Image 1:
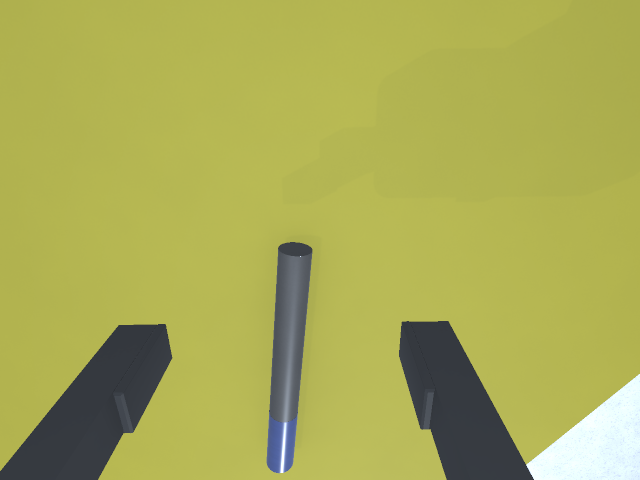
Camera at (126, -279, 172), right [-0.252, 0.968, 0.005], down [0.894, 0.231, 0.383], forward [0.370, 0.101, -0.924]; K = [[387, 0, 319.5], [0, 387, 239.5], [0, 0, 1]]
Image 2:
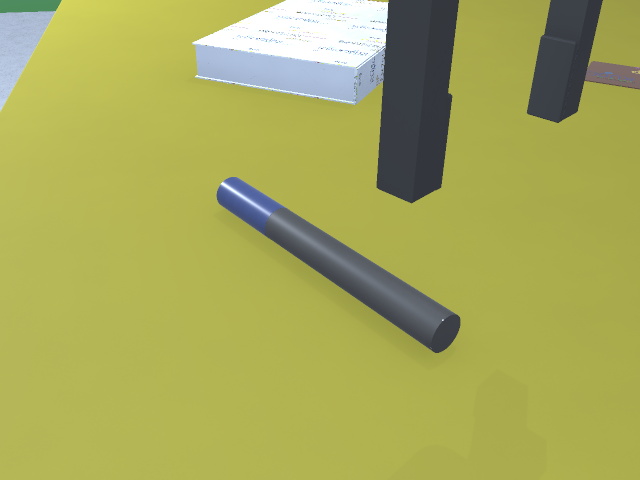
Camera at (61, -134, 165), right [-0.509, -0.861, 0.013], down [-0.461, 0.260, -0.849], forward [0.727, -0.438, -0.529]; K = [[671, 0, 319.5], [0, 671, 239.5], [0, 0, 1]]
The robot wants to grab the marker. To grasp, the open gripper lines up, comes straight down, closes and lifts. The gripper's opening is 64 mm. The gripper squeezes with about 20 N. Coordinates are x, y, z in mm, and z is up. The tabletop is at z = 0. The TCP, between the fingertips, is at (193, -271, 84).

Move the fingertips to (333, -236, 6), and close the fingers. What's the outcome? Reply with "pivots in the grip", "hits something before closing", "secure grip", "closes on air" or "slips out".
secure grip

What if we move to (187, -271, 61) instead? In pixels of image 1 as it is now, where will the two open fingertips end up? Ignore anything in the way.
(196, 283) and (391, 281)

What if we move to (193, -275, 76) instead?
(166, 322) and (383, 320)

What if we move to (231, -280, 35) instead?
(178, 337) and (328, 335)

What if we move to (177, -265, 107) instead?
(169, 355) and (476, 352)

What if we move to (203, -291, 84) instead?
(95, 355) and (321, 353)

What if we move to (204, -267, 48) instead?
(212, 307) and (382, 305)

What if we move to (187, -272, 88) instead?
(161, 333) and (406, 330)

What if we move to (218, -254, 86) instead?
(215, 426) and (428, 423)
